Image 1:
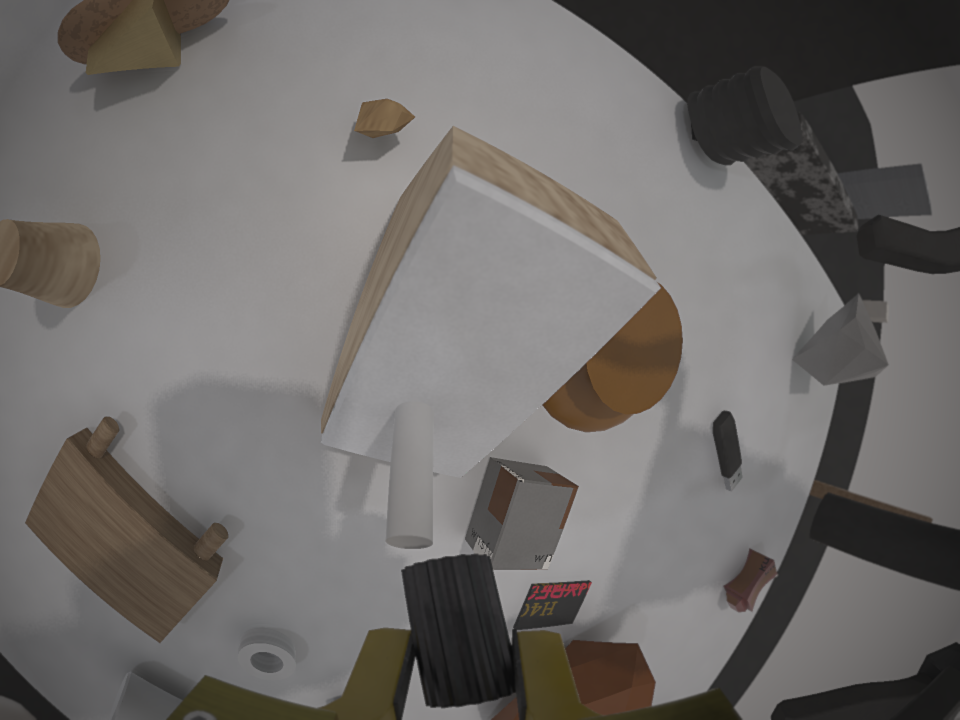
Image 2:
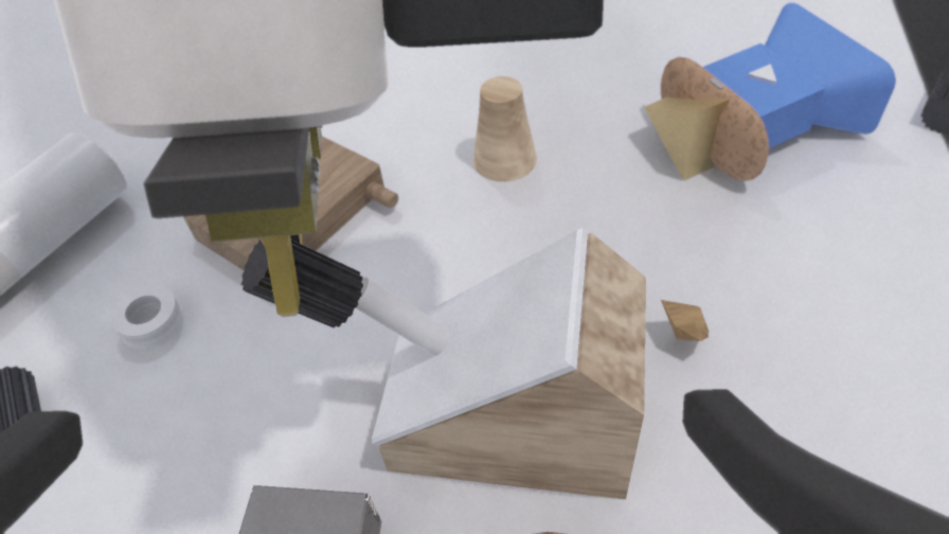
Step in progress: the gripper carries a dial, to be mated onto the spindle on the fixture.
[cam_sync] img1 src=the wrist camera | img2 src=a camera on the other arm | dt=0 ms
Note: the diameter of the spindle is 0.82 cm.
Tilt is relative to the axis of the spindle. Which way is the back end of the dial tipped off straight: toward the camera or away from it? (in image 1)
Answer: The back end is tipped away from the camera.
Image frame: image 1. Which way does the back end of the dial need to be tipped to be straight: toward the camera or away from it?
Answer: The back end needs to be tipped toward the camera.
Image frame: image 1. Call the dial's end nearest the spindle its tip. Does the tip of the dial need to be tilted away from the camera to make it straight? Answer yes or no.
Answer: yes
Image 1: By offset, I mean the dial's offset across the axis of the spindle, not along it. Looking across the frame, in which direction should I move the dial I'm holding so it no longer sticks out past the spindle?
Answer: To the left.
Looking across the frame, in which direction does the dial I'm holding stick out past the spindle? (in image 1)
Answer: To the right.
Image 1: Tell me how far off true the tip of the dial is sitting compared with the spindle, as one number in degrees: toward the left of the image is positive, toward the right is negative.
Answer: 9°
